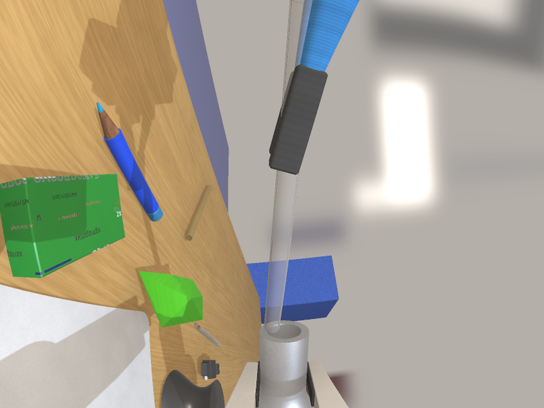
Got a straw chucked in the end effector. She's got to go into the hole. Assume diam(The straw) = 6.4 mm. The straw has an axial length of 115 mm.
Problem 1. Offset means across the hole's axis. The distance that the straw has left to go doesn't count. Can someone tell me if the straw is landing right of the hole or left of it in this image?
It's landing left of it.

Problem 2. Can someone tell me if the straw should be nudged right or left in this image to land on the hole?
It should be nudged right.

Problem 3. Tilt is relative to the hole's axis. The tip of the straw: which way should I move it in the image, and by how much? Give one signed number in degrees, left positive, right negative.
-4°

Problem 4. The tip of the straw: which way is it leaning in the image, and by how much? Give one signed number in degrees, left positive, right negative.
4°

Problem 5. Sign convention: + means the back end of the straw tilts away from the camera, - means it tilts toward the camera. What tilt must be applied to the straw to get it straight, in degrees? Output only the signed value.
+26
